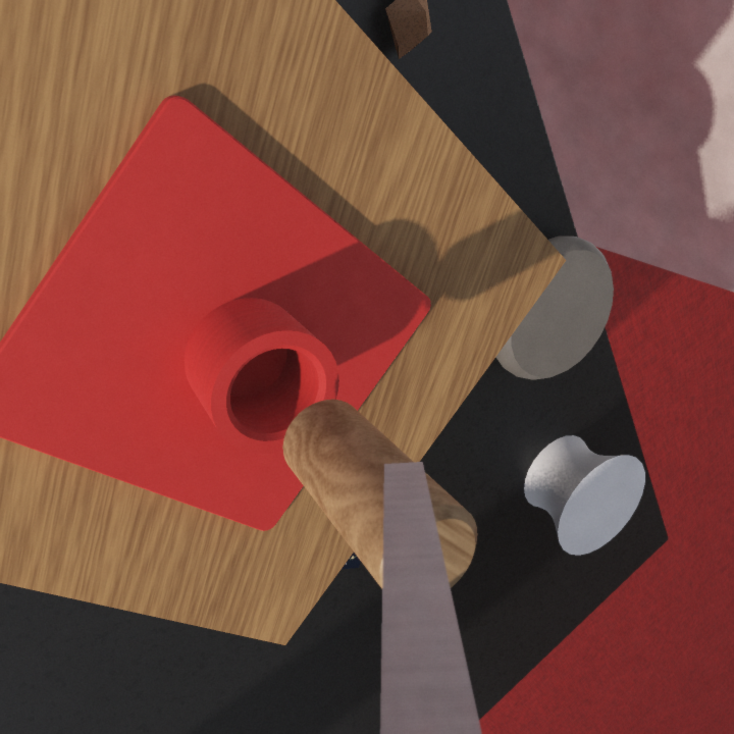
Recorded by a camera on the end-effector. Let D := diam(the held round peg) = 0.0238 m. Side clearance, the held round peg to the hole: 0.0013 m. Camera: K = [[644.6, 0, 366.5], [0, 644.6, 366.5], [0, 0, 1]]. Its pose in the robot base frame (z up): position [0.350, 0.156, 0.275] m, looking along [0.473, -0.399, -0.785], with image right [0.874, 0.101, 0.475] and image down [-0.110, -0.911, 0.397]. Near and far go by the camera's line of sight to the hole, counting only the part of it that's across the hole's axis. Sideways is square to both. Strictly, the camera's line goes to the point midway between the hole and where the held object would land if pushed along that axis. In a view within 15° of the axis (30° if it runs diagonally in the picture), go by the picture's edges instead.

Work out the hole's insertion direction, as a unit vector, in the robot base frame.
[0.00, 0.00, -1.00]
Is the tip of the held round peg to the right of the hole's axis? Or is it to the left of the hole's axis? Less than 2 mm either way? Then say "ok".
ok
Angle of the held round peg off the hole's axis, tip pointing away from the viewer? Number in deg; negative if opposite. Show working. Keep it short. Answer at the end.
If it were straight, the held round peg would be seen about 40° from end-on
It's seen about 37° from end-on
Its back end leans 40 - 37 = 3° toward the viewer, so its tip points away from the viewer
Answer: 3
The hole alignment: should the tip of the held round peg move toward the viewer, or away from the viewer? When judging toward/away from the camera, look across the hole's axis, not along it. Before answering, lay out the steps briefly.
Tip at (321, 436), hole at (278, 394)
Gap along the axis ≈ 11.8 mm
Pushed straight in, it lands at (304, 416)
Its miss has a component of 33.5 px away from the viewer
Scale that way ≈ 2.87 px/mm
Offset = 33.5 / 2.87 = 11.7 mm
Answer: toward
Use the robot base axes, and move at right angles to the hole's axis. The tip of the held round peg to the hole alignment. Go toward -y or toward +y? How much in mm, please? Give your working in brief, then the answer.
Move to the right ≈ -1.5 mm, along [0.79, 0.62, 0.00]
Move away from the viewer ≈ -11.7 mm, along [0.62, -0.79, 0.00]
y: -1.5 × 0.62 + -11.7 × -0.79 = 8.3 mm
Answer: 8.3 mm +y
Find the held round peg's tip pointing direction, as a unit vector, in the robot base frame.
[0.01, -0.04, -1.00]
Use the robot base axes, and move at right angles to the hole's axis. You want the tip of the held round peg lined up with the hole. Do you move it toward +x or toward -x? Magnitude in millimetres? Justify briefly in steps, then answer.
Move to the right ≈ -1.5 mm, along [0.79, 0.62, 0.00]
Move away from the viewer ≈ -11.7 mm, along [0.62, -0.79, 0.00]
x: -1.5 × 0.79 + -11.7 × 0.62 = -8.4 mm
Answer: 8.4 mm -x
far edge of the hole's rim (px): (302, 422)
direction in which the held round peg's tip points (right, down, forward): [-0.47, -0.36, 0.81]
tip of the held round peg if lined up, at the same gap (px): (294, 413)
